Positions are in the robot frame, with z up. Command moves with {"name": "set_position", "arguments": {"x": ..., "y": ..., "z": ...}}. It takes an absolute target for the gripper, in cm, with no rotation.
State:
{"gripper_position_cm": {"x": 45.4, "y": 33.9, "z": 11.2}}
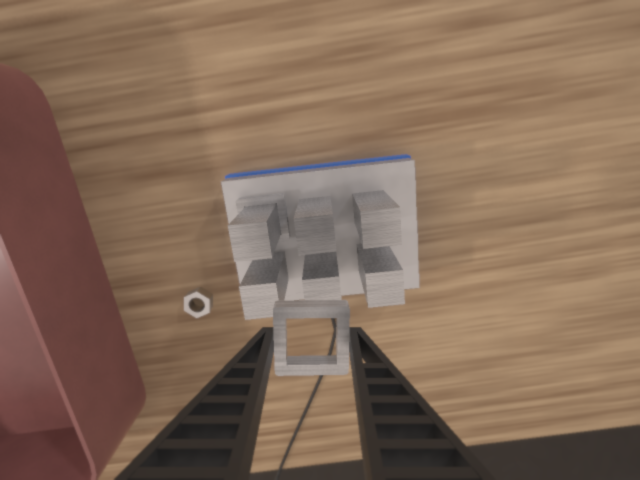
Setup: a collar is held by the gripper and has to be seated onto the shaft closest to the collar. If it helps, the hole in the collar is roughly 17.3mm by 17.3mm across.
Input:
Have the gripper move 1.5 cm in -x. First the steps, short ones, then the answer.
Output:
Now at {"x": 45.4, "y": 33.9, "z": 11.2}
Move by {"x": -1.5, "y": 0.0, "z": 0.0}
x: 45.4 - 1.5 = 43.9
y: 33.9 + 0.0 = 33.9
z: 11.2 + 0.0 = 11.2
Answer: {"name": "set_position", "arguments": {"x": 43.9, "y": 33.9, "z": 11.2}}
